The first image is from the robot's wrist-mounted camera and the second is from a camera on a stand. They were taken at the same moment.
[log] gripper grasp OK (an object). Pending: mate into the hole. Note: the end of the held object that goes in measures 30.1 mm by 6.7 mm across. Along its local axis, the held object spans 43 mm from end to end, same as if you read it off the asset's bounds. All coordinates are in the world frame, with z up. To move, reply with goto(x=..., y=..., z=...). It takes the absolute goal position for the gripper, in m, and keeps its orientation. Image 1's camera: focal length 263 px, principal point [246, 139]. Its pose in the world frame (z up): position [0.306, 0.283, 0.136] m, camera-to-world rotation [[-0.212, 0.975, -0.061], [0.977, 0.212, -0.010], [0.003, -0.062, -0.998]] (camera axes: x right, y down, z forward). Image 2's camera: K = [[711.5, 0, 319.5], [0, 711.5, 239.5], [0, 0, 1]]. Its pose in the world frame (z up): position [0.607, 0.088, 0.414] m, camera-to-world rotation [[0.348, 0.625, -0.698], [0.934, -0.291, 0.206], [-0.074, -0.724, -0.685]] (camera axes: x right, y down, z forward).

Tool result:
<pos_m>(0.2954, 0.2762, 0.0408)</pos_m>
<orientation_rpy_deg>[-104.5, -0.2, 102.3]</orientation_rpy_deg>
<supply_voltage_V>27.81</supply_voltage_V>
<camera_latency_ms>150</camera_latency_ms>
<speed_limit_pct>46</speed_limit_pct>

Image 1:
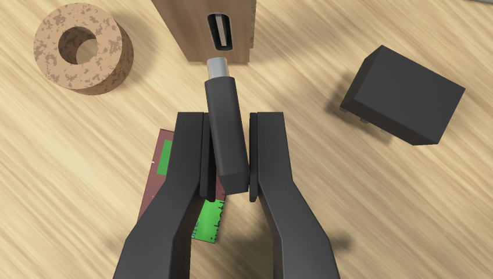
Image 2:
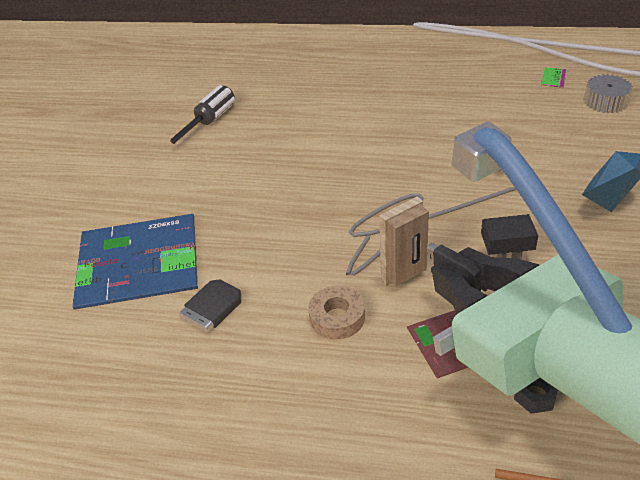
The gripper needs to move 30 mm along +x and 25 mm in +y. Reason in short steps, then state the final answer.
Now at (0.2954, 0.2762, 0.0408)
Move by (0.0300, 0.0250, 0.0000)
x: 0.2954 + 0.0300 = 0.3254
y: 0.2762 + 0.0250 = 0.3012
z: 0.0408 + 0.0000 = 0.0408
Final answer: goto(x=0.3254, y=0.3012, z=0.0408)
